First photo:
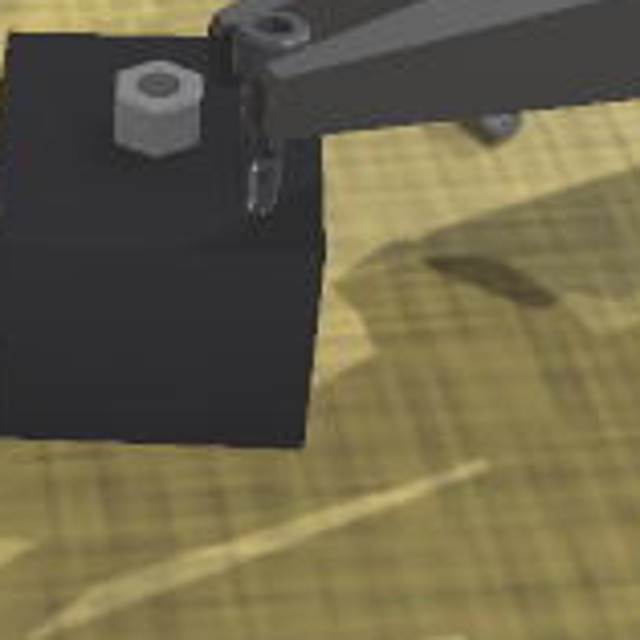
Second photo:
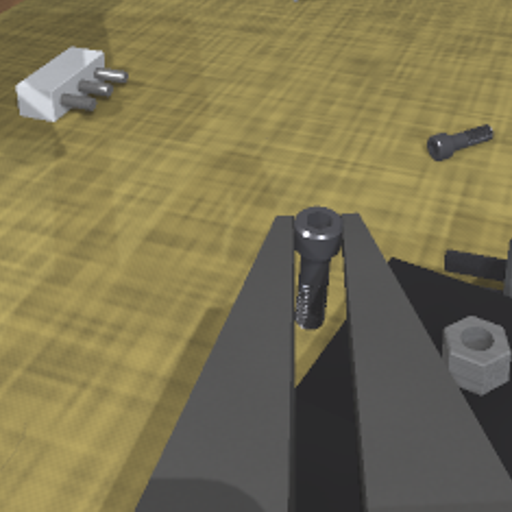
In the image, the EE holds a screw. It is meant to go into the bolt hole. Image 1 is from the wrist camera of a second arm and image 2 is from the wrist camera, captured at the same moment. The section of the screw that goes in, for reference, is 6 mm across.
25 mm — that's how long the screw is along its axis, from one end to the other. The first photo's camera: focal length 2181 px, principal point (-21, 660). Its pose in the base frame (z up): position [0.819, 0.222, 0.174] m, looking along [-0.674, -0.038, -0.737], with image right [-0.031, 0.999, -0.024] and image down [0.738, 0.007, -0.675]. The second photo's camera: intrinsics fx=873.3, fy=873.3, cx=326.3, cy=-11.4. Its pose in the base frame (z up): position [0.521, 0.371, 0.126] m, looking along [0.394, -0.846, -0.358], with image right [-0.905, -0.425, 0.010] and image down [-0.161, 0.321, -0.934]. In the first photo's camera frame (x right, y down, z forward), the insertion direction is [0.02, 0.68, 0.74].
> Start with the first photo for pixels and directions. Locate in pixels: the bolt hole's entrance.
(158, 84)
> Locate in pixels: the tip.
(253, 203)
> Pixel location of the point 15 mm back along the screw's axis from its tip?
(265, 98)
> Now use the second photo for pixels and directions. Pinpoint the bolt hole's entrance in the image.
(477, 338)
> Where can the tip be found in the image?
(309, 319)
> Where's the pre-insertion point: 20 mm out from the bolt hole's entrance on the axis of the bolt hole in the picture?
(484, 254)
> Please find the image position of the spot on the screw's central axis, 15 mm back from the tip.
(315, 261)
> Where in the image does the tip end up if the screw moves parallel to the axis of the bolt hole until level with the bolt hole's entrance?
(309, 327)
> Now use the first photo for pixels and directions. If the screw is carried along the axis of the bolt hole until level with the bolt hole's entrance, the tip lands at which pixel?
(252, 215)
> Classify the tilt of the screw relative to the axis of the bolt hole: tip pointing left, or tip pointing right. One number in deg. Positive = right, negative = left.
-2
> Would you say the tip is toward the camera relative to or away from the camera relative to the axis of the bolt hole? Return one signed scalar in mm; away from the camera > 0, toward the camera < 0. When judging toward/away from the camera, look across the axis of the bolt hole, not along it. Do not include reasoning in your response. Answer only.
-30.0
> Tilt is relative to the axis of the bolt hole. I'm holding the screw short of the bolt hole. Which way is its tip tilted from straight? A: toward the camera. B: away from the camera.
A
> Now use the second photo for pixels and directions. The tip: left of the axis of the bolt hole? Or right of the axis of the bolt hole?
Left
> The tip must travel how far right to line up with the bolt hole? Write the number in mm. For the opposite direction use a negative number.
33.0
